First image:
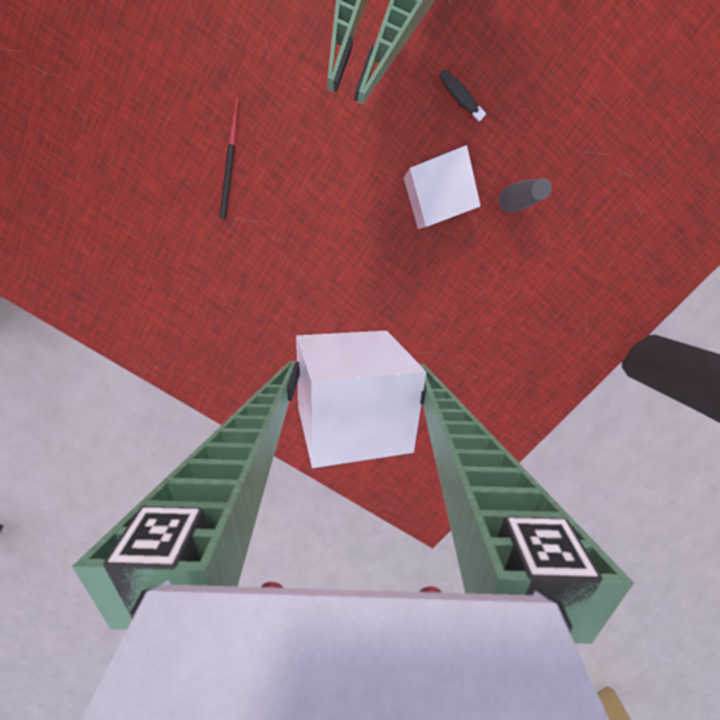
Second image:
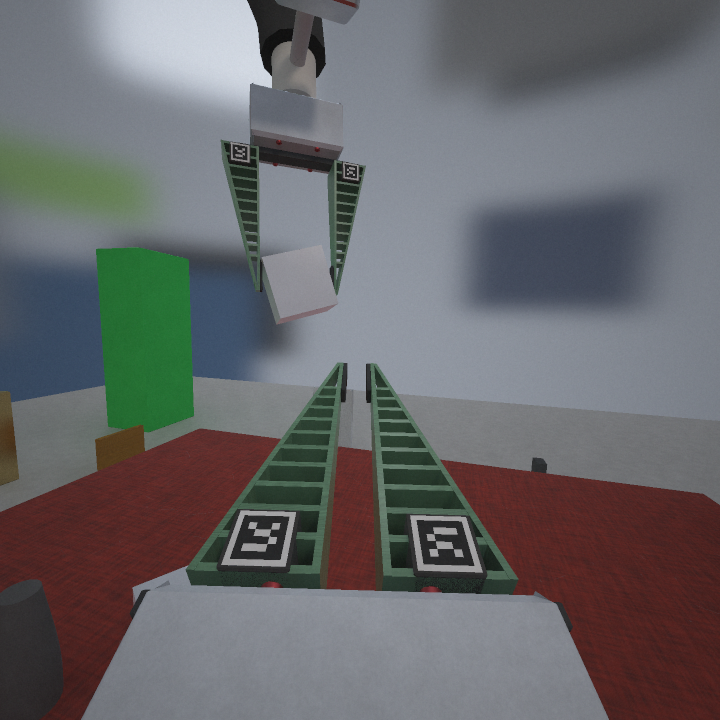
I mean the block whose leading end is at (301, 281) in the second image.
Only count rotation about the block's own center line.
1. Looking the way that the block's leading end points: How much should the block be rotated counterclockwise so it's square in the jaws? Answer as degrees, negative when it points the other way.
+16
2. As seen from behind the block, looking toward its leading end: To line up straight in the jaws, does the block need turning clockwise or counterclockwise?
Counterclockwise
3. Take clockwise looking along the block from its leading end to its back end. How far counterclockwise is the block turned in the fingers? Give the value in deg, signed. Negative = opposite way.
+16
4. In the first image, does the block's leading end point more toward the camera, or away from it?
Toward
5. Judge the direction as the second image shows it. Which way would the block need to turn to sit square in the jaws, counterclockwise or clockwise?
Clockwise
